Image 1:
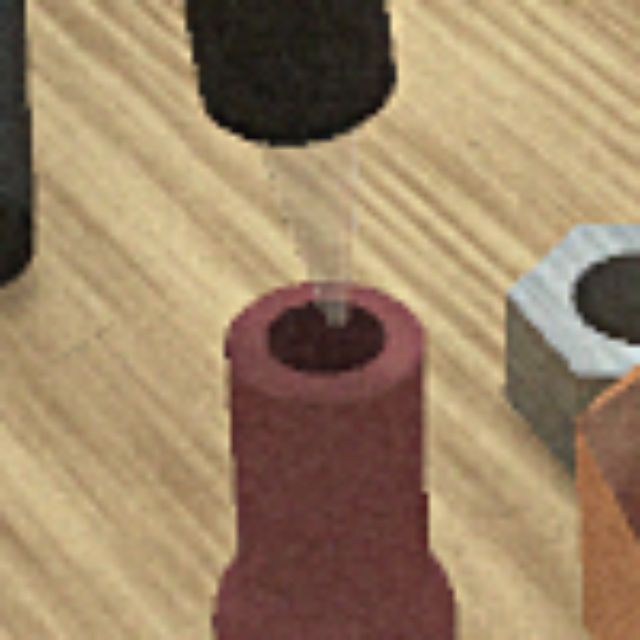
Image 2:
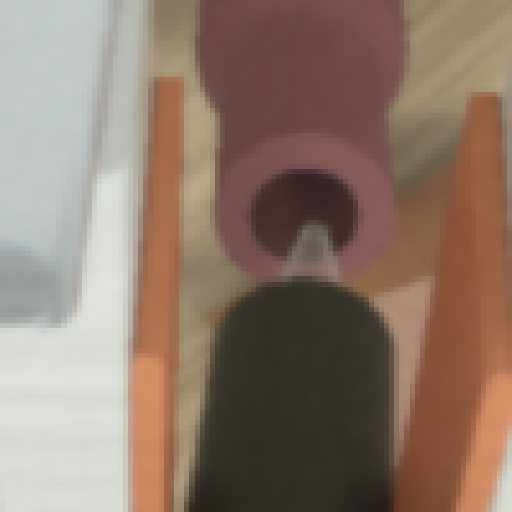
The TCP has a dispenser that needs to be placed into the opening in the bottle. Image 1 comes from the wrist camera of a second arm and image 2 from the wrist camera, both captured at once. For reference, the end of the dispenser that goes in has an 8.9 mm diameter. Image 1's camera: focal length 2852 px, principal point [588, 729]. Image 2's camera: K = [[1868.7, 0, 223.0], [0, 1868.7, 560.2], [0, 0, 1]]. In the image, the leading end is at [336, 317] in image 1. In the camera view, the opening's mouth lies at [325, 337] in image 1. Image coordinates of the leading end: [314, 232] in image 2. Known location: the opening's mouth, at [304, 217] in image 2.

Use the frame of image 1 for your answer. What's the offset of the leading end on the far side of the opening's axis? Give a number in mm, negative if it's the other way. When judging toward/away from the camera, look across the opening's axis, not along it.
+0.6
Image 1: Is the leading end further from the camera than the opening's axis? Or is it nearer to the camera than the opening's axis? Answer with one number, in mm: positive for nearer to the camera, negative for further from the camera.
-0.6
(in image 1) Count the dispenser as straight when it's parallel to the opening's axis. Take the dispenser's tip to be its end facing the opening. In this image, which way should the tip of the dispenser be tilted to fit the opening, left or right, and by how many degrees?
Left, 6 degrees
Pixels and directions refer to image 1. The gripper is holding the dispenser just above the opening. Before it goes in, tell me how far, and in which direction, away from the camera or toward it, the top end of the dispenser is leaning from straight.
2 degrees, toward the camera
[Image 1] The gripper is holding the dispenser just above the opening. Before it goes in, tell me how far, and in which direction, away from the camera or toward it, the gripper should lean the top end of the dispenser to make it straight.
2 degrees, away from the camera
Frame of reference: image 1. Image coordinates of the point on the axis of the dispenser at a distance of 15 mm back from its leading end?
[310, 155]
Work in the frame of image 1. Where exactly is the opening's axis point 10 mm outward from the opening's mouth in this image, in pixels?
[322, 228]
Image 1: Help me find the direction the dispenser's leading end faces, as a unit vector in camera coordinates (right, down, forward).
[0.06, 0.68, 0.73]
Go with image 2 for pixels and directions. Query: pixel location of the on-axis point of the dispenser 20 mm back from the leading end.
[304, 353]
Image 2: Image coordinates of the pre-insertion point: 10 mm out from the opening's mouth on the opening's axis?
[305, 283]
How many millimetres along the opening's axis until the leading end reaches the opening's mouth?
1.4 mm
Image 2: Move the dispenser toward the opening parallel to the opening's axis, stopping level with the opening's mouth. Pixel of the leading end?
[314, 224]
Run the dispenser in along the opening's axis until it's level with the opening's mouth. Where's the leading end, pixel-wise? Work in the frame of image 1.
[337, 331]
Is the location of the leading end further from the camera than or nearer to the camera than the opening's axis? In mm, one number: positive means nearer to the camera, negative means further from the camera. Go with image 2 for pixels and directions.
-0.7
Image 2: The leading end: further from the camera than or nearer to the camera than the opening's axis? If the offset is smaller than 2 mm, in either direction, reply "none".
none
